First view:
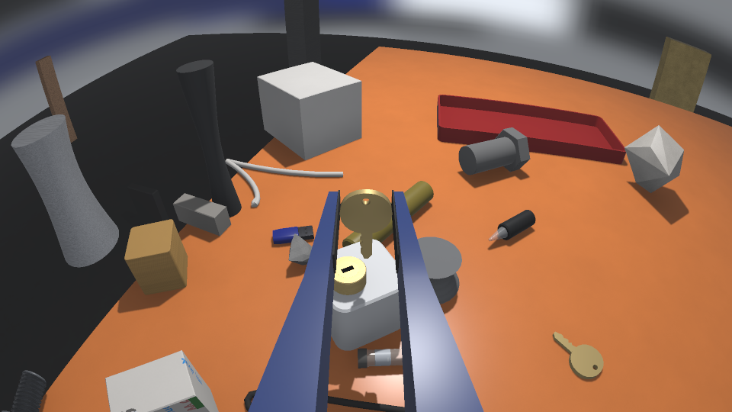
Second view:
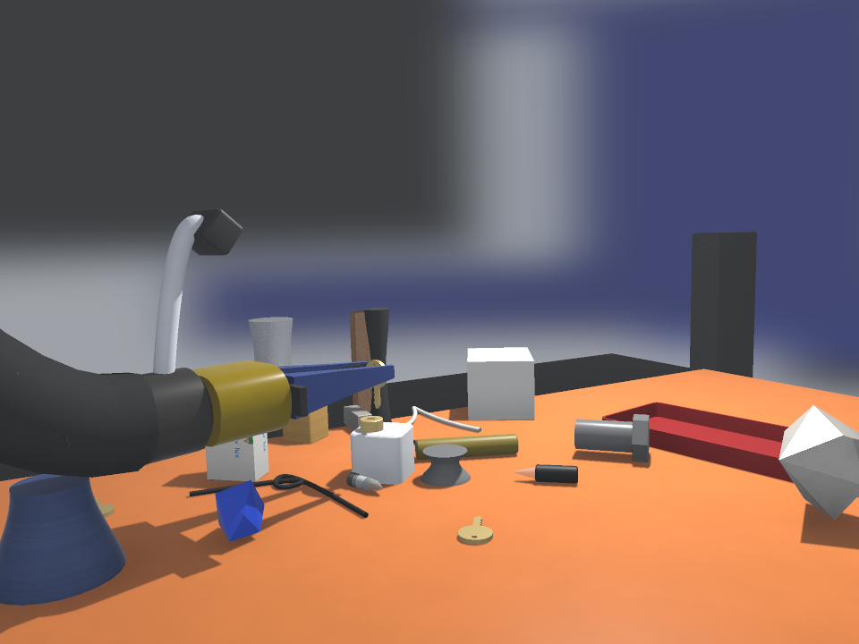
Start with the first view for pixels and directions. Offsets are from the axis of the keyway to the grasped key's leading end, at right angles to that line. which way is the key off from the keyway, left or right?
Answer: right
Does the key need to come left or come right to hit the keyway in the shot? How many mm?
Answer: Left, 10 mm
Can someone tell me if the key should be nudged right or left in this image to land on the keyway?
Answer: It should be nudged left.
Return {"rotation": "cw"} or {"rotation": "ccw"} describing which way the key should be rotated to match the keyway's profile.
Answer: {"rotation": "ccw"}
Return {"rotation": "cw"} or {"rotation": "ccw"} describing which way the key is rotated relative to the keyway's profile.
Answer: {"rotation": "cw"}
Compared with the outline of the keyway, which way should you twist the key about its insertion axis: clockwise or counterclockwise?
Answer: Twist it counterclockwise.
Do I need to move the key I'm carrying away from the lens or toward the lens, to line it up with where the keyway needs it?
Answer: I need to move it away from the lens.
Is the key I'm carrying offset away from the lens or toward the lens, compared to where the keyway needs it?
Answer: It's offset toward the lens.
